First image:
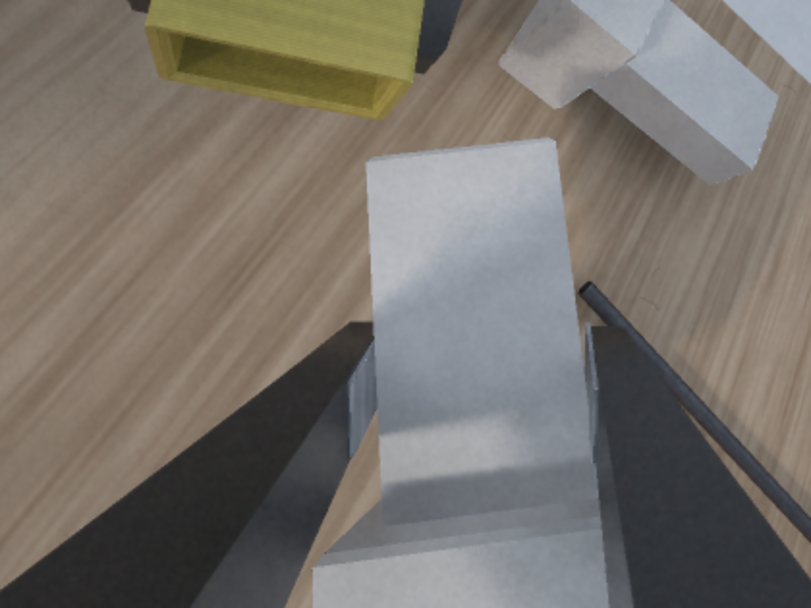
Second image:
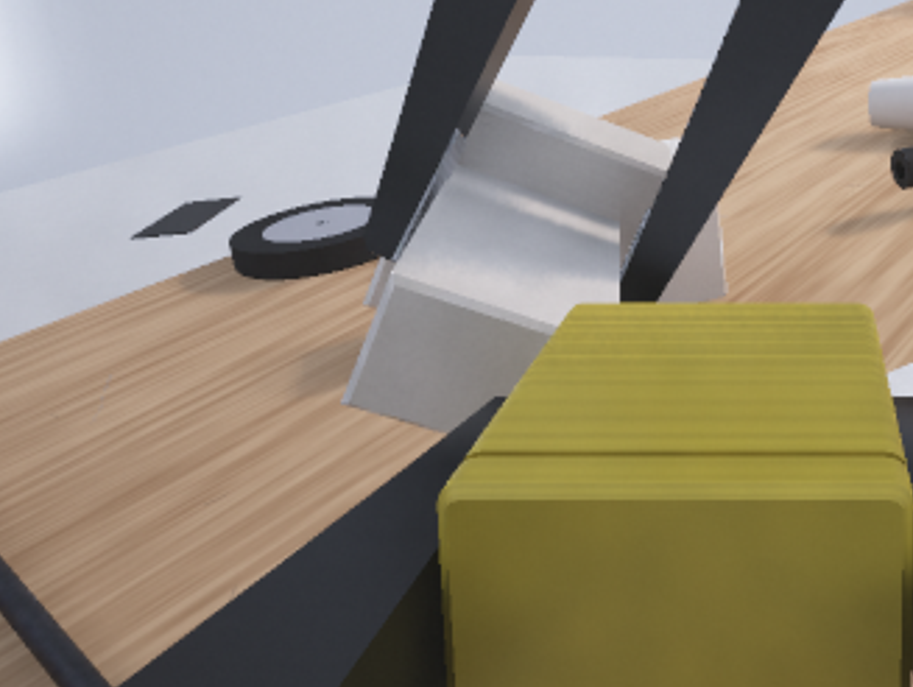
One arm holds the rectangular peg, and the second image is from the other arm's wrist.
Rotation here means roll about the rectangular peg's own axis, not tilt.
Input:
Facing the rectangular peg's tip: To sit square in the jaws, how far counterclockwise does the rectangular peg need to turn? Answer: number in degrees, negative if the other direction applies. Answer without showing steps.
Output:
0
